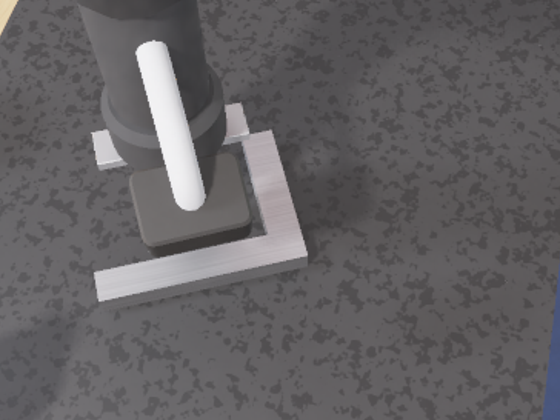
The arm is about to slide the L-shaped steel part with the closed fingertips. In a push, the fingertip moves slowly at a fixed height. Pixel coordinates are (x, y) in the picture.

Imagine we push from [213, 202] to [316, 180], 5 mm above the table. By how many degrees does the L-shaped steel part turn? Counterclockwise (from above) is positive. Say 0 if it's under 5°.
-20

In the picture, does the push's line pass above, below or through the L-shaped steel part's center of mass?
Above it

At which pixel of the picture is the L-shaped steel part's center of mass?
[228, 237]
